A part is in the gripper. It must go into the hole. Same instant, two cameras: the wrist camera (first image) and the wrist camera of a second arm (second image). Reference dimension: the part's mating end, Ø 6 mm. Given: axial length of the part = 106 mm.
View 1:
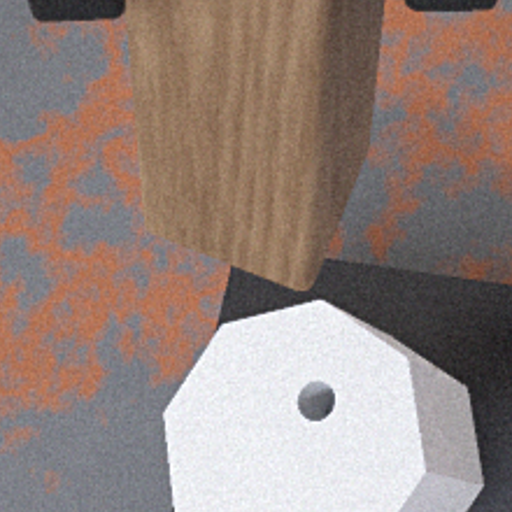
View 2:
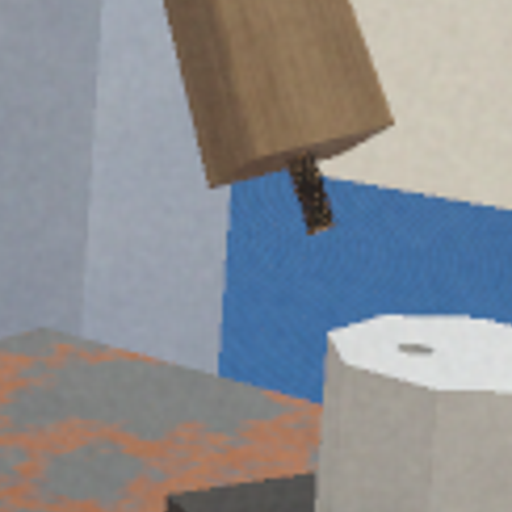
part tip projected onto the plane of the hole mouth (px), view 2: [312, 372]

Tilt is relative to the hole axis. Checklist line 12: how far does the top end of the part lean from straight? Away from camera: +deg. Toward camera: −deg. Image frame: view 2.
14.4°

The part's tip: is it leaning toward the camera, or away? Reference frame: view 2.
toward

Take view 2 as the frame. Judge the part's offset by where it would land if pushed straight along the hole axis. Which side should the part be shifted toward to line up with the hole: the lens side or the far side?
the far side
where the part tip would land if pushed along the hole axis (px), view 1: [317, 251]
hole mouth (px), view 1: [316, 400]
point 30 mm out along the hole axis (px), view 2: [427, 192]
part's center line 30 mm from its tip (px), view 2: [273, 68]

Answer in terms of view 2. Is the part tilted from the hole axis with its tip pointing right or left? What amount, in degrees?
right, 21.6 degrees

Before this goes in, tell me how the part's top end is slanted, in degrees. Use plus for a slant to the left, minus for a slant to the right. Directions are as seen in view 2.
+21.6°

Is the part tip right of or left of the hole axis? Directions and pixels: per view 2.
left

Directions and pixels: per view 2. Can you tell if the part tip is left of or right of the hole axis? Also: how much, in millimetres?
left, 18.4 mm
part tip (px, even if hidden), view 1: [258, 214]
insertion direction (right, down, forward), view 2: [-0.07, 1.00, 0.06]
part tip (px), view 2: [322, 230]
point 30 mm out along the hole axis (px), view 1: [241, 375]
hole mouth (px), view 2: [415, 349]
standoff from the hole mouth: 25.2 mm
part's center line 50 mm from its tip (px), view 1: [259, 74]

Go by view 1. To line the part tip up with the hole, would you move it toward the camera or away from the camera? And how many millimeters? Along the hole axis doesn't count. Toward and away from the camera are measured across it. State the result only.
toward, 12.6 mm

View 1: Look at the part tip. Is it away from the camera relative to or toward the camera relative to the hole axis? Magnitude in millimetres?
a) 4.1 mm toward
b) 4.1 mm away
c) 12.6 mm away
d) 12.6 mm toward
c
